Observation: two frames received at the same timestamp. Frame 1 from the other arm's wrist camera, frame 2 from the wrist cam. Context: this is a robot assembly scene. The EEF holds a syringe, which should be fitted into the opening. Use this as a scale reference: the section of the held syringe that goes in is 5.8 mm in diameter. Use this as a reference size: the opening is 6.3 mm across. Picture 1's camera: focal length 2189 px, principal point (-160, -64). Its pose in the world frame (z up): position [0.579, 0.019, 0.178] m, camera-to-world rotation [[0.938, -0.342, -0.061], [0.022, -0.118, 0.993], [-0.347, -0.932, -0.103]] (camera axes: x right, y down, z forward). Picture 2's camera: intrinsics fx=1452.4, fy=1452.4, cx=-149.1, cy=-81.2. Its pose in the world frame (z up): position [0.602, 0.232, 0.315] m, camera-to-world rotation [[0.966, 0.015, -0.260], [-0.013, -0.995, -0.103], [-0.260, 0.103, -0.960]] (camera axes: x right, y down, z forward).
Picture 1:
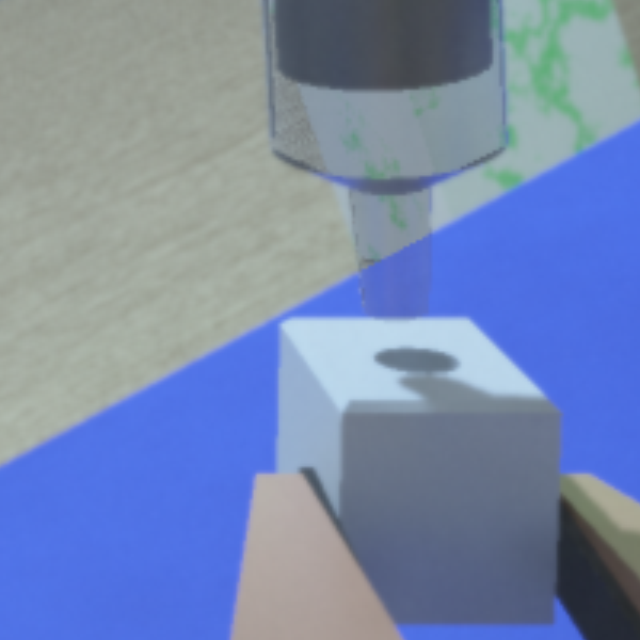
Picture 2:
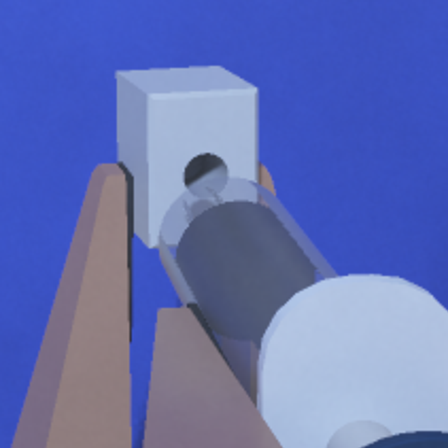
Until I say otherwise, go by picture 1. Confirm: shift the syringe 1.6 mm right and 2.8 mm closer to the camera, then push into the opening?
No. That move goes the wrong way. Swing the syringe's rear end 4° right and 6° farther from the camera, pivoting on its tip. Move the syringe 1.6 mm right and 2.8 mm farther from the camera. Then push it straight in.

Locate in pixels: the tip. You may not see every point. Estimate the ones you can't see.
(396, 309)

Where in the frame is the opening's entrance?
(417, 360)

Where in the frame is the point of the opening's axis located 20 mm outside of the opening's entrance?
(425, 93)

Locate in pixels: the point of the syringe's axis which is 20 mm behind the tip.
(382, 42)

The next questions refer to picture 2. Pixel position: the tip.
(200, 202)

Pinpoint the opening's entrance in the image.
(206, 175)

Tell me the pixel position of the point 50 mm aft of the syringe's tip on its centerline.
(320, 390)

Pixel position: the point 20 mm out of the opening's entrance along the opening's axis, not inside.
(260, 220)

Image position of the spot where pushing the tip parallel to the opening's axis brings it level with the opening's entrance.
(190, 193)

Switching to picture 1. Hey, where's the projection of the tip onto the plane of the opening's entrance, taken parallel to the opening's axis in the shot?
(394, 369)

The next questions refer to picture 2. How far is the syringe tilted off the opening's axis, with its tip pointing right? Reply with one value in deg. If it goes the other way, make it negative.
5

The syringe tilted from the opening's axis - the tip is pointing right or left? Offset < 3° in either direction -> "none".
Right
